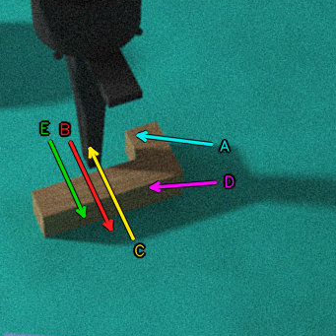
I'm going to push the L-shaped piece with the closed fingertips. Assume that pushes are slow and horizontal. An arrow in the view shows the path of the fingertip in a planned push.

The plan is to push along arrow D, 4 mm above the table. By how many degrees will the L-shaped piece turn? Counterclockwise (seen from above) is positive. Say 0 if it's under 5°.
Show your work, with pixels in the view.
The push goes from (215, 182) to (151, 187).
In the view, it goes mostly left.
The center of mass is at (116, 184). Projected to the push's height, it's at (116, 190).
The push's line passes through the center of mass.
Pushing left, through the center of mass, slides it with almost no turn.
Answer: 0
